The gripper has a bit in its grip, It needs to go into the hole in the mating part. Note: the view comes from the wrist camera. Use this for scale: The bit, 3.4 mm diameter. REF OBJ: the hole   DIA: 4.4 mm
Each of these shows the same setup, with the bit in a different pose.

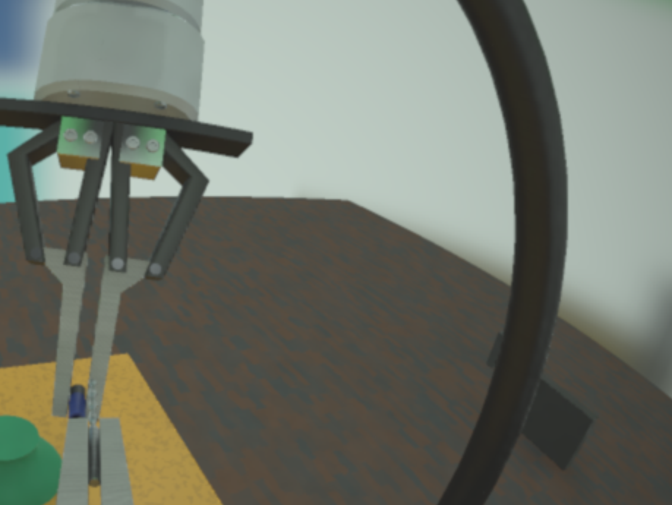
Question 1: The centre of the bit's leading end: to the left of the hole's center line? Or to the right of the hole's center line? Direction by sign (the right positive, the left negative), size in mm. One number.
6.0
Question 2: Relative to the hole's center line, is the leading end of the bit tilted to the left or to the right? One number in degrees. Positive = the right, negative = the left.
0
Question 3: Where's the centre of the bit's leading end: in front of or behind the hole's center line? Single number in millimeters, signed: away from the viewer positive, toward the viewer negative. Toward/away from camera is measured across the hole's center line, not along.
-18.4
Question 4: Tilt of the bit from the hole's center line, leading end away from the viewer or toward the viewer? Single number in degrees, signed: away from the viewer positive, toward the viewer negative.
0

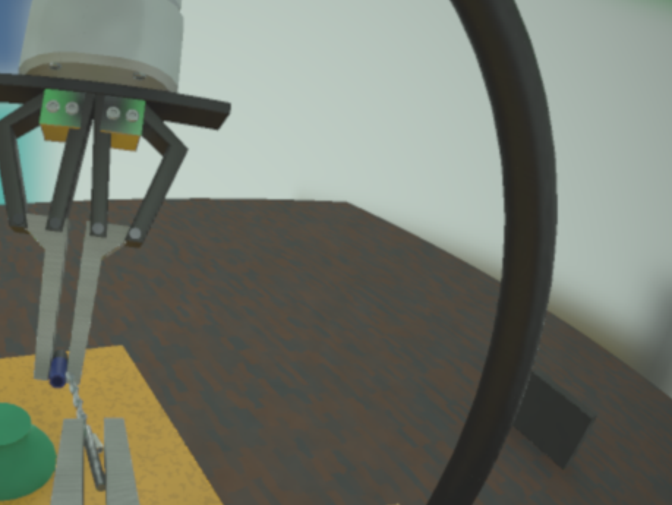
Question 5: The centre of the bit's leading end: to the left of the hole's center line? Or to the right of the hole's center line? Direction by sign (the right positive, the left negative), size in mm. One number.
4.6
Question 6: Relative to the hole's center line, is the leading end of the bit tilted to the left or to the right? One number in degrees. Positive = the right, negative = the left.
-10
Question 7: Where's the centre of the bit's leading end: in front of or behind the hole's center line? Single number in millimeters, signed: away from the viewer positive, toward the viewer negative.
-9.5
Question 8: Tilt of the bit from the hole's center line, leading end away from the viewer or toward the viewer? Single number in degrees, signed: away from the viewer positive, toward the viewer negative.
-4

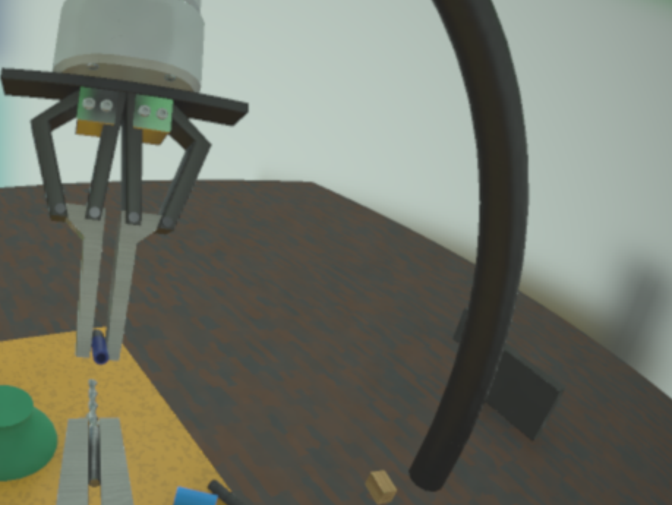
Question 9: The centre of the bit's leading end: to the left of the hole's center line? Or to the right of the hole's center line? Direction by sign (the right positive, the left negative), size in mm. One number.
-4.9
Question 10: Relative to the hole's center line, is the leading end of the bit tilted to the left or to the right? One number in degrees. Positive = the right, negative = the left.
4
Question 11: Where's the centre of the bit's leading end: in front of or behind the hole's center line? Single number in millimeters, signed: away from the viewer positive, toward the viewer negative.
-6.6
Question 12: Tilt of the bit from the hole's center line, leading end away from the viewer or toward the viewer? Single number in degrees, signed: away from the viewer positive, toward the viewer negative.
2
